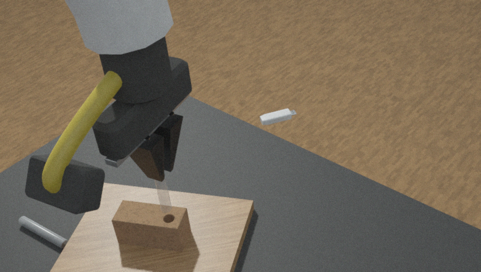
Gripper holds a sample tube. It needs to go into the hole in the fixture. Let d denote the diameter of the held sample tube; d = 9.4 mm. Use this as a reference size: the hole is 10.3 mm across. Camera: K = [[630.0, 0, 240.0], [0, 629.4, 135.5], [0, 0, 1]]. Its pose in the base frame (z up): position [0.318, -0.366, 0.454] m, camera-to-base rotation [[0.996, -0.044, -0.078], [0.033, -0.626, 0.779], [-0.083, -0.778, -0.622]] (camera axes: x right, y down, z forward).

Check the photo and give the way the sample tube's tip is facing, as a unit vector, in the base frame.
[-0.02, 0.03, -1.00]

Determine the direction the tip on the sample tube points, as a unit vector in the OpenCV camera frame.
[0.07, 0.76, 0.65]

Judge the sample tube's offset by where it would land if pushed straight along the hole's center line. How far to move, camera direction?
2.2 mm away from the camera.

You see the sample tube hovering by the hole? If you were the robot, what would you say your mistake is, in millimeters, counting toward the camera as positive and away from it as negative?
+2.2 mm

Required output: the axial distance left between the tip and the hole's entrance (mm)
14.0 mm

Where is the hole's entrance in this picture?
(168, 218)

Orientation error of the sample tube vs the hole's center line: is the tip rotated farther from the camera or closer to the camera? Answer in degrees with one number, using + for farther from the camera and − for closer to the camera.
2.1

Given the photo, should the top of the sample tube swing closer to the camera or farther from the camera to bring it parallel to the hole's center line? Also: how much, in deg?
farther, 2.1 degrees

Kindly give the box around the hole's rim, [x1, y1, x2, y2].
[163, 214, 174, 222]

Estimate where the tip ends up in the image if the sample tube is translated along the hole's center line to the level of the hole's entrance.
(168, 220)

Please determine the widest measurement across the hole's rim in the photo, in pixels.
11 px

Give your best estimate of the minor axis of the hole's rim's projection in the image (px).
8 px

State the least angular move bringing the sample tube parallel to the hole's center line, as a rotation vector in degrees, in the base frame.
[-2, -1, 0]

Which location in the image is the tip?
(166, 209)

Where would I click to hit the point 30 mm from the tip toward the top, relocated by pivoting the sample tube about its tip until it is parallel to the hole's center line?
(161, 184)

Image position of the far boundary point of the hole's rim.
(167, 214)

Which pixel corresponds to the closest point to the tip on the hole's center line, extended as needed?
(166, 207)

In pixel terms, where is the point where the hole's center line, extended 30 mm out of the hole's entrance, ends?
(163, 194)
